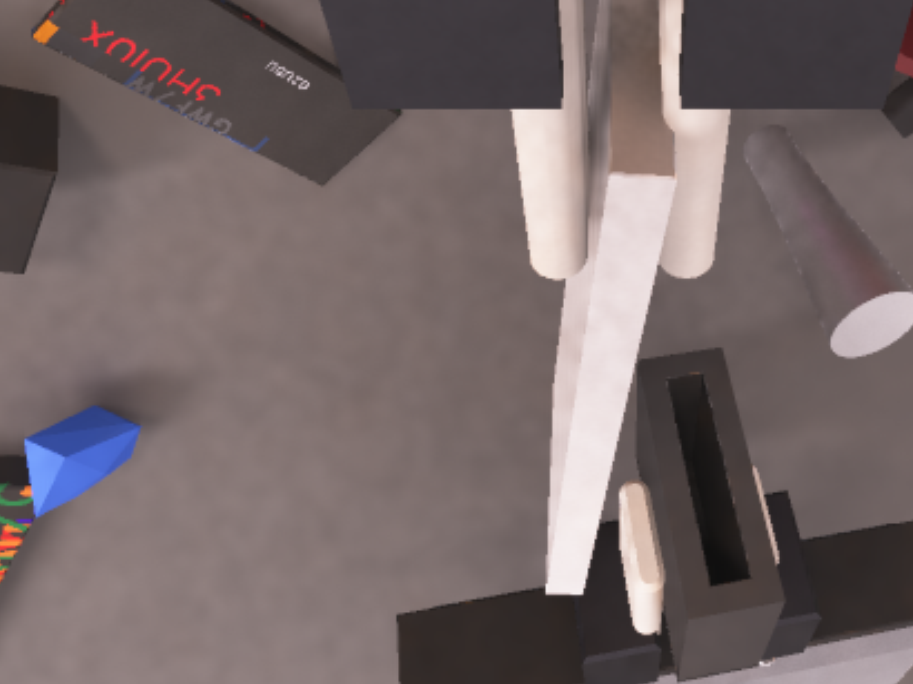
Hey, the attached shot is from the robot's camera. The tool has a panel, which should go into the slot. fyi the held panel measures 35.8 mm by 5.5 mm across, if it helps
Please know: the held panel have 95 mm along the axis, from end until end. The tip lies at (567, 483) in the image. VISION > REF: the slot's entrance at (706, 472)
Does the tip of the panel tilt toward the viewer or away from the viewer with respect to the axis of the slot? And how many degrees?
Toward, 3°
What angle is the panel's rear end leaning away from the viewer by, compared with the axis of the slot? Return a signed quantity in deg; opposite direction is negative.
3
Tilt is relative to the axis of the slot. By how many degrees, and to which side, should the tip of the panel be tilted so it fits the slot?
6° to the right
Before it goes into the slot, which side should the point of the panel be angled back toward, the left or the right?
It should be angled back toward the right.
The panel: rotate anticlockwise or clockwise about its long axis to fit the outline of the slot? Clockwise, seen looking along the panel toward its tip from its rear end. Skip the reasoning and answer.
Anticlockwise
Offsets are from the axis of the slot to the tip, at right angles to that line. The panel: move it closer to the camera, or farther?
Farther
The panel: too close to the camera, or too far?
Too close
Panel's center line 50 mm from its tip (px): (595, 307)
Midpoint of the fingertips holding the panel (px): (622, 201)
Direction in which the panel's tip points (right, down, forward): [-0.15, 0.62, 0.77]
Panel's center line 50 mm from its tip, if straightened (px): (548, 323)
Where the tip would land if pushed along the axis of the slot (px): (568, 492)
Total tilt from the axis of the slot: 7°
